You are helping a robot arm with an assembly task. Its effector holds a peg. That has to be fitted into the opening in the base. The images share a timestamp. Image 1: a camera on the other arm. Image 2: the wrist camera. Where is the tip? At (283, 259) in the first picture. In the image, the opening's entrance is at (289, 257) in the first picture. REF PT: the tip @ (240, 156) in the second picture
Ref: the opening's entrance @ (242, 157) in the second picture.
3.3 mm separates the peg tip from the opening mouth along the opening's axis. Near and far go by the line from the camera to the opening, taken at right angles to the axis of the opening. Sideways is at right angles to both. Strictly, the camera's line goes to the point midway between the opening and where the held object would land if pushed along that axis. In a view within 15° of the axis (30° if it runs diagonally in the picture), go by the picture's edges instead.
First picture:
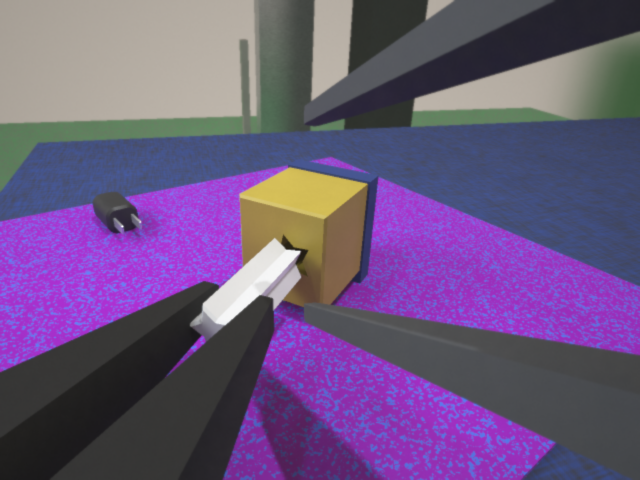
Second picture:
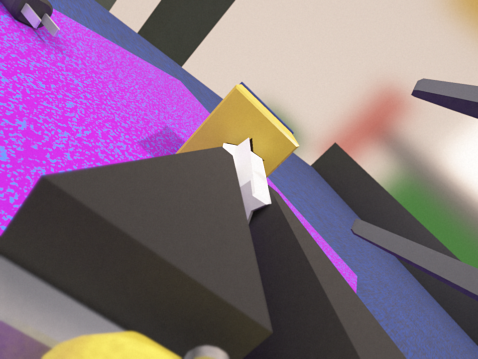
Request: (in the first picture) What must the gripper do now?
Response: Tilt the peg's back end 4 degrees toward the top of the picture and 3 degrees to the far side, pivoting on its tip. Shift the peg 1.5 mm toward the bottom of the picture and 1.1 mm to the near side. Then guide it straight in.
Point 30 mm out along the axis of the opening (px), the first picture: (257, 285)
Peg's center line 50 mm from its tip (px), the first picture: (232, 313)
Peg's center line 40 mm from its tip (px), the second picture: (240, 180)
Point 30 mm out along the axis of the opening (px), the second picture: (239, 170)
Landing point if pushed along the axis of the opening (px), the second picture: (240, 155)
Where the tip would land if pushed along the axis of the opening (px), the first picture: (286, 256)
